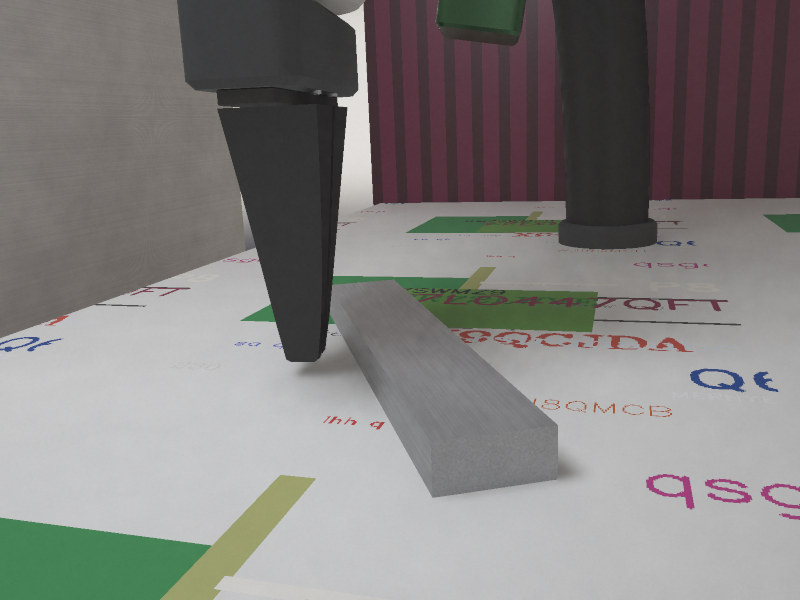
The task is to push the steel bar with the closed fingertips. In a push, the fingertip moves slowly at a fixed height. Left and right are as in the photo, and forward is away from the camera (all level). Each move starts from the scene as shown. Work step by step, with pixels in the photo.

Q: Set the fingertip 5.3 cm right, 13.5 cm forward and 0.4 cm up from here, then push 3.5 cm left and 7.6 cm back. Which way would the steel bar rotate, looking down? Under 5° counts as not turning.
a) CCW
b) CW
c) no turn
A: Center of mass: (406, 351)
Path: (411, 286) to (350, 317)
Looking along the push, its line passes 5.4 cm right of the center of mass.
Pushing on the right turns it counterclockwise.
Answer: a

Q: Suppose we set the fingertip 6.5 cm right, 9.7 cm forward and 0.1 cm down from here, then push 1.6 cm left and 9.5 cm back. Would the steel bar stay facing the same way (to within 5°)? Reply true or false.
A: Center of mass: (406, 351)
Path: (432, 306) to (406, 353)
Looking along the push, its line passes 0.1 cm right of the center of mass.
The fingertip meets that side 68° from head-on, so it slides along it, and the force ends up right of the center of mass.
That turns it counterclockwise.
Answer: false

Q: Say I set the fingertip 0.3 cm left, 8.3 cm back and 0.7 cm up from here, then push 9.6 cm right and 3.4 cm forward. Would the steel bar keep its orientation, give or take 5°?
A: Center of mass: (406, 351)
Path: (268, 406) to (512, 367)
Looking along the push, its line passes 5.8 cm right of the center of mass.
Pushing on the right turns it counterclockwise.
Answer: No

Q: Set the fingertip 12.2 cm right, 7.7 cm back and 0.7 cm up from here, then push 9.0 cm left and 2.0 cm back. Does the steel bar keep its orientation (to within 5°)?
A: Center of mass: (406, 351)
Path: (600, 389) to (359, 418)
Looking along the push, its line passes 8.9 cm left of the center of mass.
Pushing on the left turns it clockwise.
Answer: No.

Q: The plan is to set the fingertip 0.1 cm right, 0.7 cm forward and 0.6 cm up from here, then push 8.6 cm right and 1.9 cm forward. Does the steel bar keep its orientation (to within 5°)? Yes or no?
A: Center of mass: (406, 351)
Path: (308, 342) to (480, 324)
Looking along the push, its line passes 2.0 cm left of the center of mass.
Pushing on the left turns it clockwise.
Answer: No

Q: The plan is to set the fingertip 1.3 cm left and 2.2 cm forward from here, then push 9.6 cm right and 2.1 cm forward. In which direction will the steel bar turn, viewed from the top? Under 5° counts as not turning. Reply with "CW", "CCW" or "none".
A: Center of mass: (406, 351)
Path: (286, 346) to (469, 327)
Looking along the push, its line passes 3.8 cm left of the center of mass.
Pushing on the left turns it clockwise.
Answer: CW

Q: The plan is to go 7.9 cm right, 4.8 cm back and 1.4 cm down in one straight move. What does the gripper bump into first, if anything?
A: Path of the gripper's tip: (306, 357) to (481, 414)
Height above the table: 0.8 cm to -0.6 cm
After 1.9 cm, a finger hits the steel bar at (360, 333).
Answer: The steel bar

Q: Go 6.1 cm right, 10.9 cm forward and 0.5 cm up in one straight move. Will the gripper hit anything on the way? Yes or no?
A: Path of the gripper's tip: (306, 357) to (424, 293)
Height above the table: 0.8 cm to 1.2 cm
After 2.1 cm, a finger hits the steel bar at (350, 319).
Answer: Yes
